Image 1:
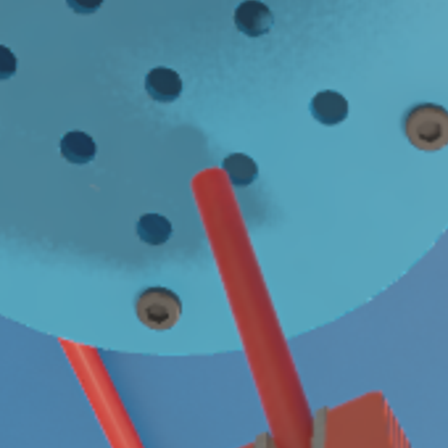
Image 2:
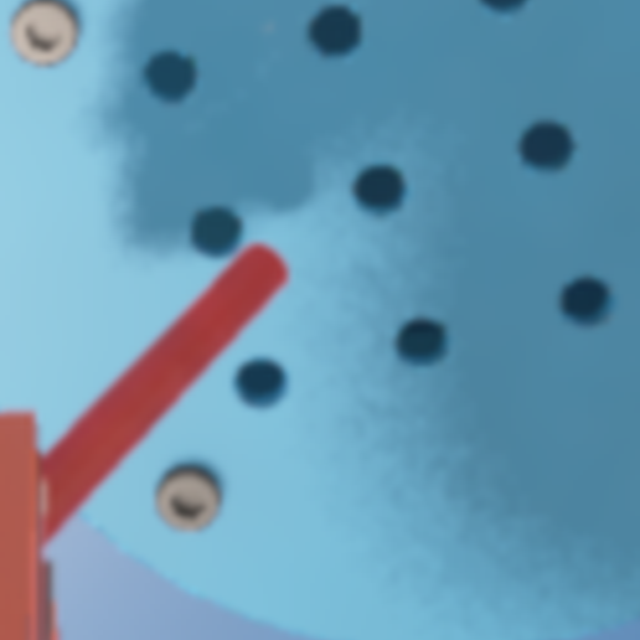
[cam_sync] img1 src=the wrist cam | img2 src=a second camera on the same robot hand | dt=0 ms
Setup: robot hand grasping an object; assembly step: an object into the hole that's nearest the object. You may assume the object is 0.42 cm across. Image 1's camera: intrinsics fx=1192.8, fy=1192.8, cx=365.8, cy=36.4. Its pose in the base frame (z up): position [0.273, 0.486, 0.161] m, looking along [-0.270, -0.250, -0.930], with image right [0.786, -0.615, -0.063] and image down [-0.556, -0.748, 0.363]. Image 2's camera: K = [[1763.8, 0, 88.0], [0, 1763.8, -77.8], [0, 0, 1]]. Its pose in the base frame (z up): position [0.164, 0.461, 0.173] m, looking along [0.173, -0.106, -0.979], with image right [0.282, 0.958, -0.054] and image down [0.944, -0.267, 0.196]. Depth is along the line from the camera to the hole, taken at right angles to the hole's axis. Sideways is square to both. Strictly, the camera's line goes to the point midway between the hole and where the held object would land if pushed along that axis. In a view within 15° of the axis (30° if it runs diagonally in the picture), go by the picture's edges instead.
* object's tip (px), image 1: (209, 180)
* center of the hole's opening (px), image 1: (238, 170)
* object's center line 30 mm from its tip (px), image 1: (291, 423)
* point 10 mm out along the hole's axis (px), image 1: (224, 213)
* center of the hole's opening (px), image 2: (216, 232)
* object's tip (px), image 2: (265, 266)
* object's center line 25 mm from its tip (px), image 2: (78, 462)
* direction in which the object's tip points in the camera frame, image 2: [0.56, -0.37, 0.74]
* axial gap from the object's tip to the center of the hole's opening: 8 mm
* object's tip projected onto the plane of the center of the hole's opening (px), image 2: (260, 227)
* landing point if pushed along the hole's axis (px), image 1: (222, 146)
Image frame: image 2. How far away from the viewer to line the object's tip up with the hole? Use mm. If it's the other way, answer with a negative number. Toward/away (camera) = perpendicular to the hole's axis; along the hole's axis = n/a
0
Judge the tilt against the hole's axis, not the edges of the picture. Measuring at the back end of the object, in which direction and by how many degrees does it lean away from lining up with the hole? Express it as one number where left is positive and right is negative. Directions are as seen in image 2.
+33°
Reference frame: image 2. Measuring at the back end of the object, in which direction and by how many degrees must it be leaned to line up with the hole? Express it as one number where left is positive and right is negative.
-33°
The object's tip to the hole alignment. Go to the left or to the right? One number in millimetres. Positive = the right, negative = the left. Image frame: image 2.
-4
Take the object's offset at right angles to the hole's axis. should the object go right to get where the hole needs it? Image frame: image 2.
no
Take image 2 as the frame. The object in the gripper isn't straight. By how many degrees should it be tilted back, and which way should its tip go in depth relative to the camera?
12°, tip away from the camera
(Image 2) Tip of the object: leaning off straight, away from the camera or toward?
Toward
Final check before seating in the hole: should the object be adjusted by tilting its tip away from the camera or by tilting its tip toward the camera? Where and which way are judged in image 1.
It should be adjusted by tilting its tip 16° away from the camera.
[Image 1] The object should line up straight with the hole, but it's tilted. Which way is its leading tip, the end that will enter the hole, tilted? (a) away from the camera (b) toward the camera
b
